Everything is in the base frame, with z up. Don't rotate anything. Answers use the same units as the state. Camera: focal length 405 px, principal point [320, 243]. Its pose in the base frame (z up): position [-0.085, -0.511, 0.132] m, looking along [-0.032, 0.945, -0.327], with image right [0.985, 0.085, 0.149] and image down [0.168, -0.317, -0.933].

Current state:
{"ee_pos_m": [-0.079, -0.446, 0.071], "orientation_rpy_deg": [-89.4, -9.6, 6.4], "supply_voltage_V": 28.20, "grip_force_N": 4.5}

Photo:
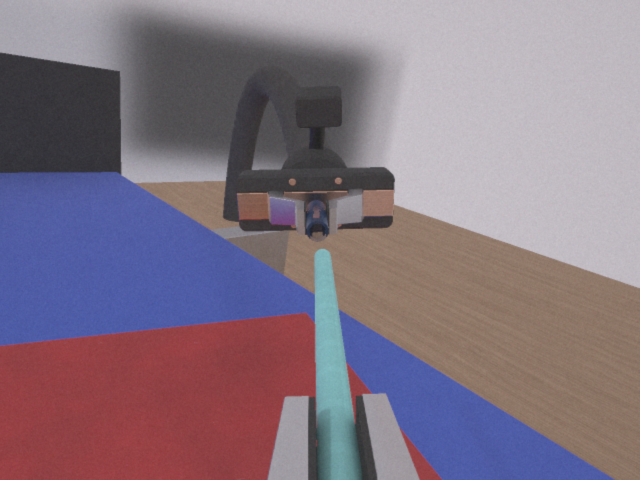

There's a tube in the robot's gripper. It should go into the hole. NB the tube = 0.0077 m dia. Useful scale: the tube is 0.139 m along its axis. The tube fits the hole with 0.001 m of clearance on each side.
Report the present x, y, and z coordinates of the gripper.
[-0.079, -0.446, 0.071]
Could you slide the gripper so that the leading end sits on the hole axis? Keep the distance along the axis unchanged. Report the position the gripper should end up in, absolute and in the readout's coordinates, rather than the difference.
[-0.080, -0.446, 0.066]
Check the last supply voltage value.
28.20 V
